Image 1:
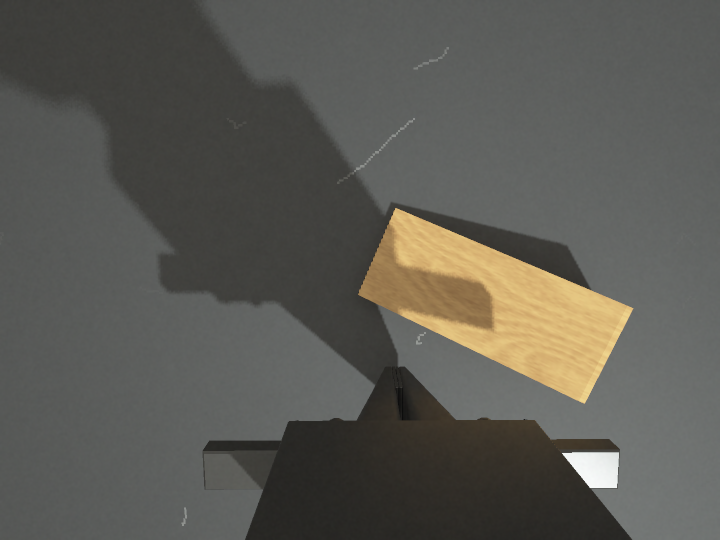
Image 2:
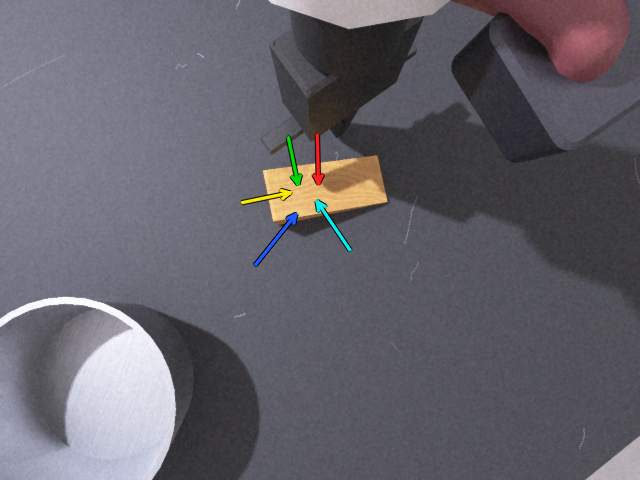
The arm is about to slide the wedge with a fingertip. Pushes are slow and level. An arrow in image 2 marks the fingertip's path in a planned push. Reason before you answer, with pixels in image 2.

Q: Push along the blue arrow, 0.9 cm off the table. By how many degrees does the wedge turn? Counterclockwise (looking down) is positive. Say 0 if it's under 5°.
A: Center of mass: (312, 191)
Path: (255, 264) to (295, 214)
Looking along the push, its line passes 0.1 cm right of the center of mass.
The fingertip meets that side 50° from head-on, so it slides along it, and the force ends up left of the center of mass.
That turns it clockwise.
Answer: -14
